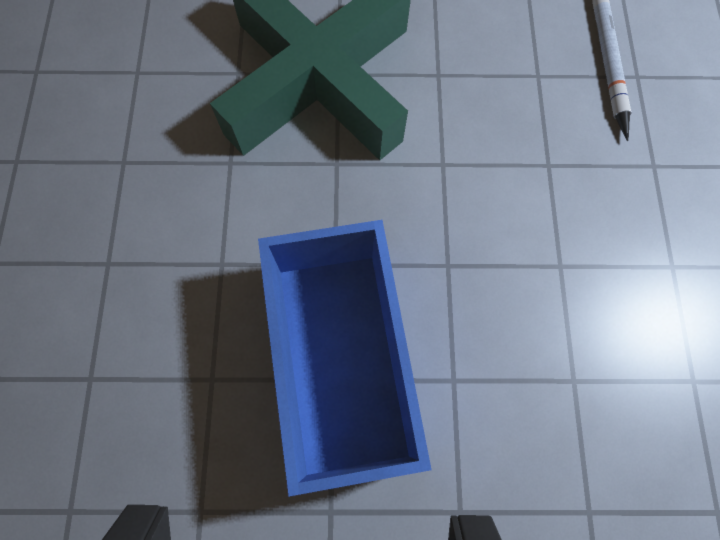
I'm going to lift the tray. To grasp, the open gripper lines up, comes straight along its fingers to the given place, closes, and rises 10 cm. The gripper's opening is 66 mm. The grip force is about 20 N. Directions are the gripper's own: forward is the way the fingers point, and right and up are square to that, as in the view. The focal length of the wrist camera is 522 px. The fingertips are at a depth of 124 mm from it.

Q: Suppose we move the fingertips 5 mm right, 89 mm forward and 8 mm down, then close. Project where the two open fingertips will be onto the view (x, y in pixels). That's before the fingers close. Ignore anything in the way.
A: (262, 376) and (424, 381)

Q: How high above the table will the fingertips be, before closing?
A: 36 mm

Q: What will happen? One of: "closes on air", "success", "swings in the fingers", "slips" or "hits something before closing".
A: success

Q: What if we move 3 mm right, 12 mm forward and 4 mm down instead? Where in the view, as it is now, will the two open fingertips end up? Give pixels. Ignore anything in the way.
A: (197, 508) and (449, 516)

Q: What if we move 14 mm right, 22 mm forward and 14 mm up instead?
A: (247, 428) and (491, 436)

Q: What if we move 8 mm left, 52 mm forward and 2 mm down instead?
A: (202, 412) and (399, 419)
